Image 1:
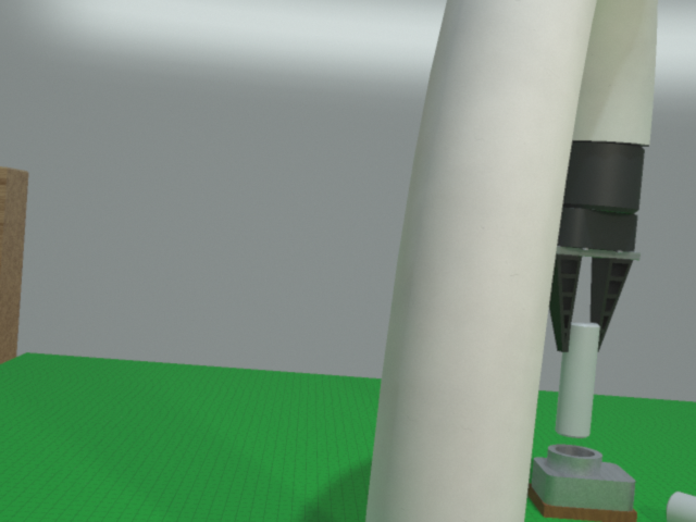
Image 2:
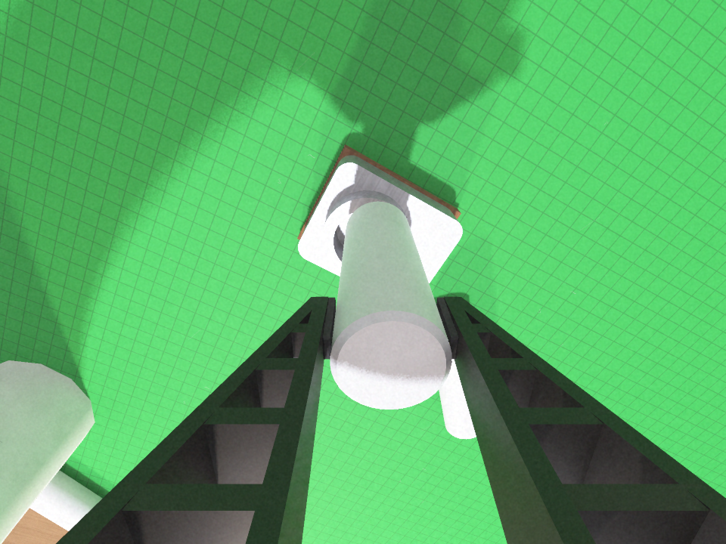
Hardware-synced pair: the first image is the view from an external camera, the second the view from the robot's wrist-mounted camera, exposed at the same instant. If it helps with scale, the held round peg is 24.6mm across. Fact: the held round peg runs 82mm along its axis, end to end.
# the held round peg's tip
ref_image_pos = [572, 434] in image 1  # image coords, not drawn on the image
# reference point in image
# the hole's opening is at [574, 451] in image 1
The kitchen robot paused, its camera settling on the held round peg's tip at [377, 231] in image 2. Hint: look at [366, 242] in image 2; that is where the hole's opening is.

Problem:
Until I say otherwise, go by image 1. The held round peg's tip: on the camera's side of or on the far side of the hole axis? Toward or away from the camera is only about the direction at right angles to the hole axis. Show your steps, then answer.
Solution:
Image 1: tip at [572, 434], hole at [574, 451]
Image 2: tip at [377, 231], hole at [366, 242]
Let g be the gap along the axis, d the offset away from image 1's camera, and s the offset to the right in image 1
s ≈ -3.1 mm
In image 1 it looks 11.9 mm out along the axis: 0.97 g + 0.23 d = 11.9
In image 2 it looks 4.3 mm across the axis (right is positive): 0.74 d + 0.68 s = 4.3
Solving: g = 10.2 mm, d = 8.7 mm
So: Far side

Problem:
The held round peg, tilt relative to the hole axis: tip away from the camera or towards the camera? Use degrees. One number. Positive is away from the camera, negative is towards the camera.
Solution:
0

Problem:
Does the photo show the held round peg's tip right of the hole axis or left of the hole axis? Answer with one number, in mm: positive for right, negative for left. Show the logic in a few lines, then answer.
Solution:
Tip at [572, 434], hole at [574, 451]
Gap along the axis ≈ 10.2 mm
Pushed straight in, it lands at [570, 448]
Its miss has a component of 4.5 px left
Scale that way ≈ 1.43 px/mm
Offset = 4.5 / 1.43 = 3.1 mm
So: -3.1
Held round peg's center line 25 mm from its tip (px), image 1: [575, 400]
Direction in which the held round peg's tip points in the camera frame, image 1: [-0.08, 1.00, 0.04]
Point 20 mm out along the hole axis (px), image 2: [367, 261]
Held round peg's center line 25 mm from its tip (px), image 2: [380, 256]
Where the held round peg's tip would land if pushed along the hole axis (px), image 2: [376, 223]
